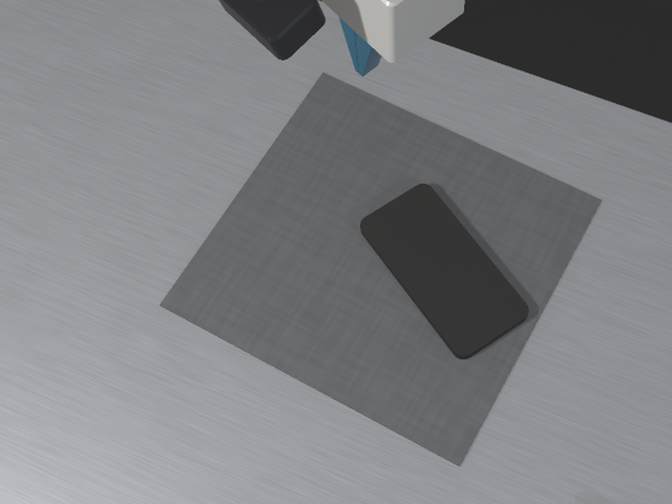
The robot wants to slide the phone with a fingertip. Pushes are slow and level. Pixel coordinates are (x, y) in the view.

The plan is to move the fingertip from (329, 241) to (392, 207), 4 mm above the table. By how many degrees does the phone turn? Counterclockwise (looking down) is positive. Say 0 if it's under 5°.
-20
